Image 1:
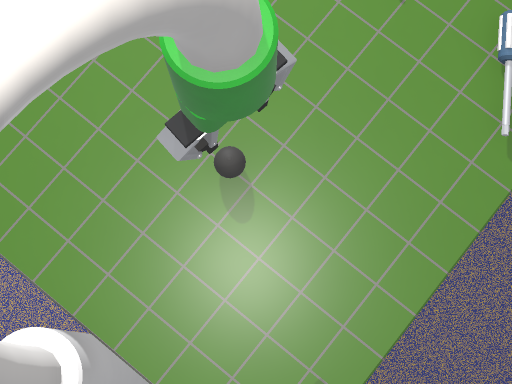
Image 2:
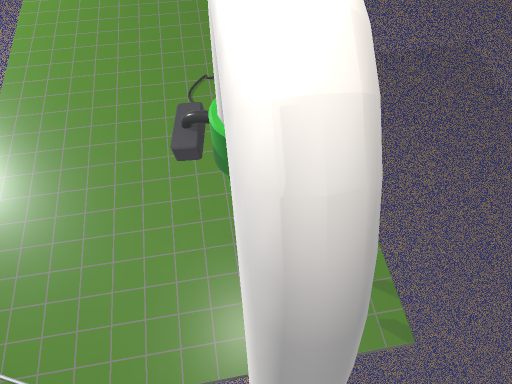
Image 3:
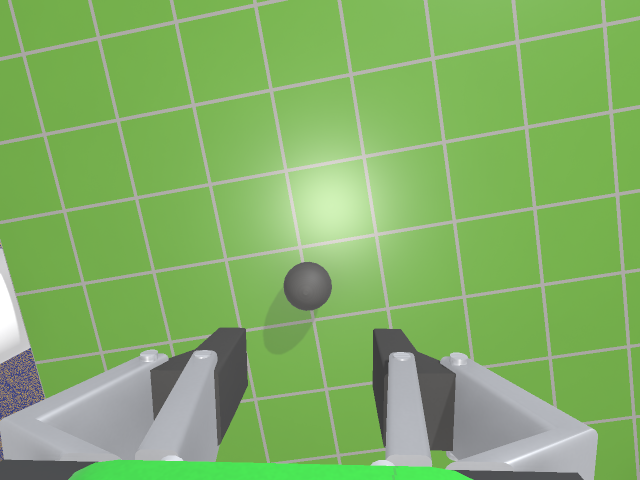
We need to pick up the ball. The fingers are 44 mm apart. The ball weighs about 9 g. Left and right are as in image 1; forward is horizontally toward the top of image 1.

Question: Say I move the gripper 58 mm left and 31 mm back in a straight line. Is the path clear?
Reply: Yes.
